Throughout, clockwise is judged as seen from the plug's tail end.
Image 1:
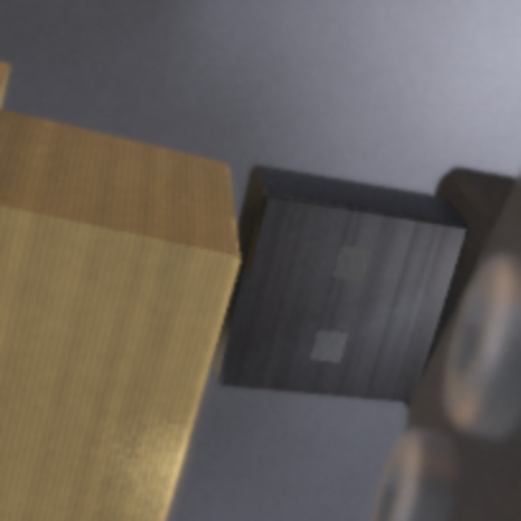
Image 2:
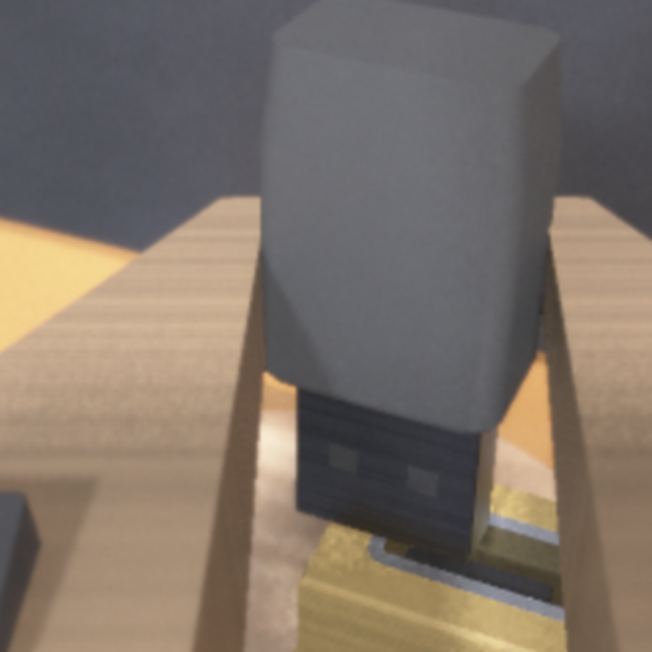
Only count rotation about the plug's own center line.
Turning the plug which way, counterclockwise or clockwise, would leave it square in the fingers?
Counterclockwise

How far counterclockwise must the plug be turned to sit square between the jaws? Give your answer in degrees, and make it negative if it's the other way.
21.2
